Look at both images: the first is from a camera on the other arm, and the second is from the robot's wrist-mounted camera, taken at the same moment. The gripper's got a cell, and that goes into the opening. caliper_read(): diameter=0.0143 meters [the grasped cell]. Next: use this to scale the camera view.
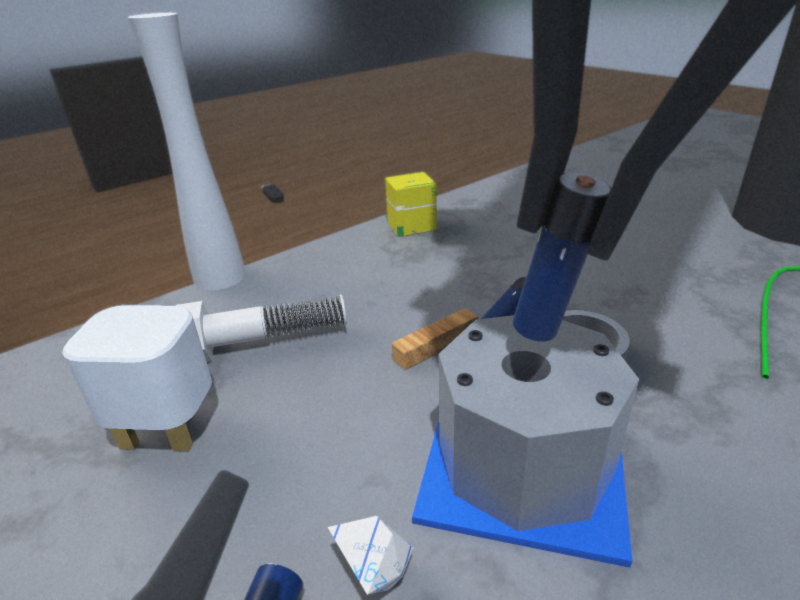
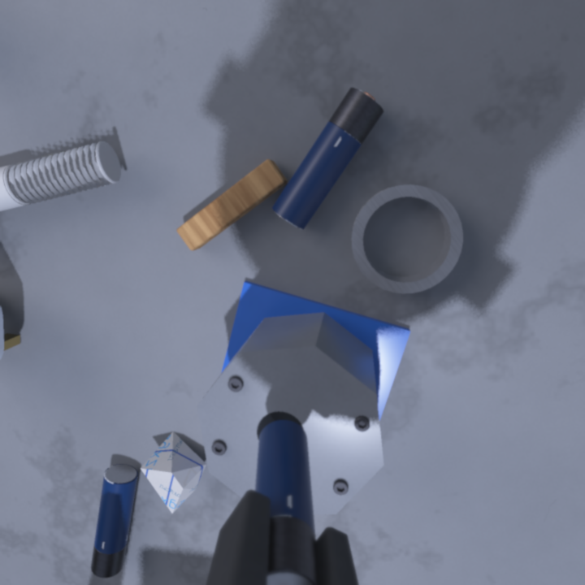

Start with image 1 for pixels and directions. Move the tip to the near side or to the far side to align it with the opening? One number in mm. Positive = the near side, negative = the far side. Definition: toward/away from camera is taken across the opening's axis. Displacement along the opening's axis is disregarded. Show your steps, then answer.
Image 1: tip at (534, 326), opening at (526, 365)
Image 2: tip at (283, 440), opening at (280, 433)
Let g be the gap along the axis, d the offset away from image 1's camera, and s the offset to the right in image 1
s ≈ 1.3 mm
In image 1 it looks 12.5 mm out along the axis: 0.78 g + 0.63 d = 12.5
In image 2 it looks 1.5 mm out along the axis: 0.5 g - 0.87 d - 0.01 s = 1.5
Solving: g = 11.9 mm, d = 5.1 mm
Answer: 5.1
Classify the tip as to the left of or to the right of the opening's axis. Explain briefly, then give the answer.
Tip at (534, 326), opening at (526, 365)
Gap along the axis ≈ 11.9 mm
Pushed straight in, it lands at (531, 356)
Its miss has a component of 4.3 px right
Scale that way ≈ 3.17 px/mm
Offset = 4.3 / 3.17 = 1.4 mm
Answer: right
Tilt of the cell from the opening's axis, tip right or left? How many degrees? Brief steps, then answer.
Tip at (534, 326)
50 mm back along its center line: (584, 183)
If it were straight, that would be at (551, 174)
The difference has a component of 34.4 px right
At about 3.94 px/mm, that's 34.4 / 3.94 = 8.7 mm
Its tail end leans asin(8.7 / 50) = 10° that way, so its tip points left
Answer: left, 10 deg
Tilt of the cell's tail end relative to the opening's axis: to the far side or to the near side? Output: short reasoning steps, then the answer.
If it were straight, the cell would be seen about 55° from end-on
It's seen about 52° from end-on
Its tail end leans 55 - 52 = 3° to the near side, so its tip points to the far side
Answer: near side
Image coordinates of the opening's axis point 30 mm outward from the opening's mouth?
(534, 286)
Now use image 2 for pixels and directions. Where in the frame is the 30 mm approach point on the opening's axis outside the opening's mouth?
(262, 491)
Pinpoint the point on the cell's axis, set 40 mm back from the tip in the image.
(283, 554)
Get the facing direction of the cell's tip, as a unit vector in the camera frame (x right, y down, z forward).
[-0.02, -0.31, 0.95]
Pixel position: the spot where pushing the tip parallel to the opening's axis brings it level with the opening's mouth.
(288, 421)
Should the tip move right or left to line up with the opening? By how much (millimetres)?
left, 1.3 mm
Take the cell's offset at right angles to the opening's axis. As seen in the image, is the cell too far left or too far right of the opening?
Too far right
